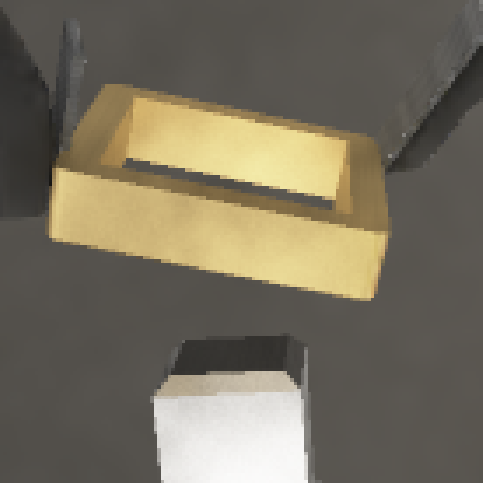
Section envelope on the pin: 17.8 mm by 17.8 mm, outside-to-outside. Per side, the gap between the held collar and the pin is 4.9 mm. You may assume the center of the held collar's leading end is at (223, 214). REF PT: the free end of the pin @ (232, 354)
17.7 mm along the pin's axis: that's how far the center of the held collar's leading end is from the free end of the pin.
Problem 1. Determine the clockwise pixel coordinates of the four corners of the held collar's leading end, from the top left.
(99, 141), (364, 194), (374, 303), (42, 239)
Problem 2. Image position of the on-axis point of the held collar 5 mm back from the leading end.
(230, 175)
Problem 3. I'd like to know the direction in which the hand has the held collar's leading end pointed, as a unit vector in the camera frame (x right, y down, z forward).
[-0.21, 0.86, 0.46]
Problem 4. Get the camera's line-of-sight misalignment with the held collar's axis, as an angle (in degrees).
70
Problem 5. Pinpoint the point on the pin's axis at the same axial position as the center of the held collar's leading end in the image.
(220, 215)
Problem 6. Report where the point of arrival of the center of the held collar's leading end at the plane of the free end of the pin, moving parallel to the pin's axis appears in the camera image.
(235, 353)
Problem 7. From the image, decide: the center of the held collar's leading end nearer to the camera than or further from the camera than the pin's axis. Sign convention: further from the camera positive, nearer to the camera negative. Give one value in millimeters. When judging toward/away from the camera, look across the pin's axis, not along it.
0.3
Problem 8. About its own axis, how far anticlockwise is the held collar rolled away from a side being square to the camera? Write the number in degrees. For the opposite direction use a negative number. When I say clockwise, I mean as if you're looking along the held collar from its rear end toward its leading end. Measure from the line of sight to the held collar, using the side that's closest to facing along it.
-1
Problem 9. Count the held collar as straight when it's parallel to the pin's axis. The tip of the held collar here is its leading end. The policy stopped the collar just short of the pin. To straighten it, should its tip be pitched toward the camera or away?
Its tip should be pitched toward the camera.
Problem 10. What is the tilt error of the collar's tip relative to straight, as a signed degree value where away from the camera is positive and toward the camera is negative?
+9°
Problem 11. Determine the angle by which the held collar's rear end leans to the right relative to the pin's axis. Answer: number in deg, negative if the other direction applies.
14
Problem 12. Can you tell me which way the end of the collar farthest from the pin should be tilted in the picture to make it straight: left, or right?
Left
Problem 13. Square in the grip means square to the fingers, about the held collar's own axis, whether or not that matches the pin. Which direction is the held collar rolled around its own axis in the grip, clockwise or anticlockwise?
clockwise
